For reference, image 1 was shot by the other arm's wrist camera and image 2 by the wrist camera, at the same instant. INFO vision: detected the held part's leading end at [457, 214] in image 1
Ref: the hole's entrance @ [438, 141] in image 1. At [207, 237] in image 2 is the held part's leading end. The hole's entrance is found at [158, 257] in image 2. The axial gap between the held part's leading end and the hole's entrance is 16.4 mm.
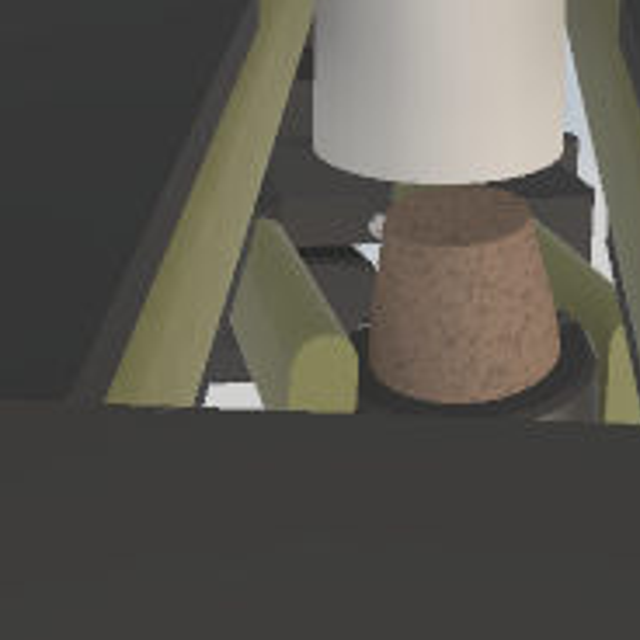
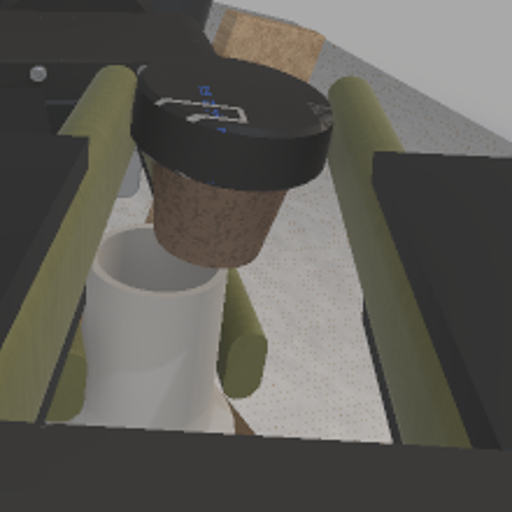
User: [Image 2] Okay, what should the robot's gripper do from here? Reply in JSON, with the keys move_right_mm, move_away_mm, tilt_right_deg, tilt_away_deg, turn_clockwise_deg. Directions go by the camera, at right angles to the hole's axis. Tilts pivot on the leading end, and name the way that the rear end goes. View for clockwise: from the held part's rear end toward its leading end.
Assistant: {"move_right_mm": -9.2, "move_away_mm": 20.3, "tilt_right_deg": -4, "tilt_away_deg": 2, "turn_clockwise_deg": 0}
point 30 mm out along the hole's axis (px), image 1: [434, 397]
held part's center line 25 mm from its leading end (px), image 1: [466, 394]
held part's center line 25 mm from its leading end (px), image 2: [232, 112]
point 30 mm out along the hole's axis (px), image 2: [172, 123]
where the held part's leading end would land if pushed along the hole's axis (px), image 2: [198, 317]
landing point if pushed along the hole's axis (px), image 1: [459, 93]
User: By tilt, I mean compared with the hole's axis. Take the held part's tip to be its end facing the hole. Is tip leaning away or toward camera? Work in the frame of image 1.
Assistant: toward
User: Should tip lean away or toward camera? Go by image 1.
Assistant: away
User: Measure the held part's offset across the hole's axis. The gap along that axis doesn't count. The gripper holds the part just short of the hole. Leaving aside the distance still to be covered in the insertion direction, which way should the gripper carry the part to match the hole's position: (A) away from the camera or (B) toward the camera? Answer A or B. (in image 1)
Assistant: B
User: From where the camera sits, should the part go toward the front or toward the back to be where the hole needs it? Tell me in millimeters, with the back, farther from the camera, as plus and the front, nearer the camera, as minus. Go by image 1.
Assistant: -22.1 mm
